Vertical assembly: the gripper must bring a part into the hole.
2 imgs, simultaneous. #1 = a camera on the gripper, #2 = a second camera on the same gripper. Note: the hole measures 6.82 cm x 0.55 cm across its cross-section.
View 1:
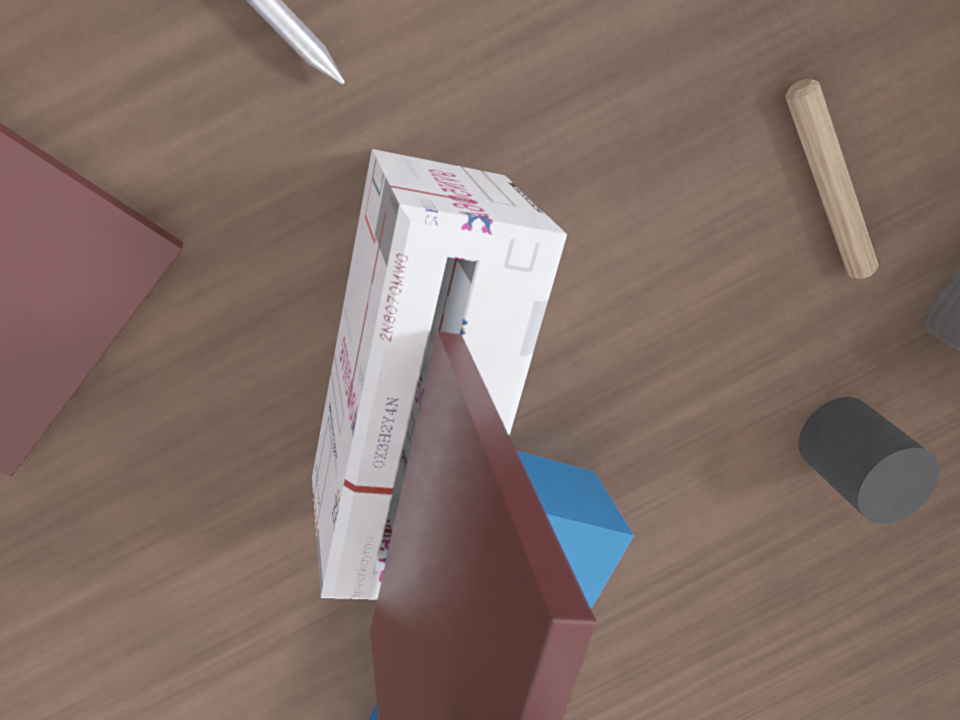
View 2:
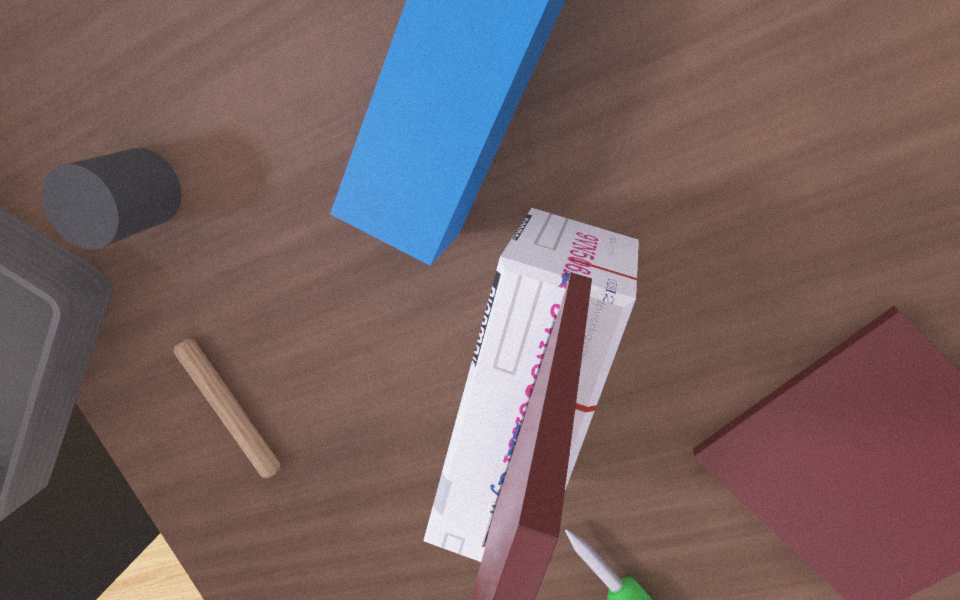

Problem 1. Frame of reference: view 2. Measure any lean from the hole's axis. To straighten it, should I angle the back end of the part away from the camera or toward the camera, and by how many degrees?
Toward the camera, 2 degrees
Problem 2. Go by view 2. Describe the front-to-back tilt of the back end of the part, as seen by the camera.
Leaning away from the camera
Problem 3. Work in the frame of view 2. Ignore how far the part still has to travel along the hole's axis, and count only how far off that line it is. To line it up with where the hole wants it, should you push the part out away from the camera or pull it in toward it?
Push out
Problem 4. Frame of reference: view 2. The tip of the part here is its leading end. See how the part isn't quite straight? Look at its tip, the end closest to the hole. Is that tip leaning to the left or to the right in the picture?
Left
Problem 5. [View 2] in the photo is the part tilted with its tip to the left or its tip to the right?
left
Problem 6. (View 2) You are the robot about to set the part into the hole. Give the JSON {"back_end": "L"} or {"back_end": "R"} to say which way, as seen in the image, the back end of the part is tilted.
{"back_end": "R"}
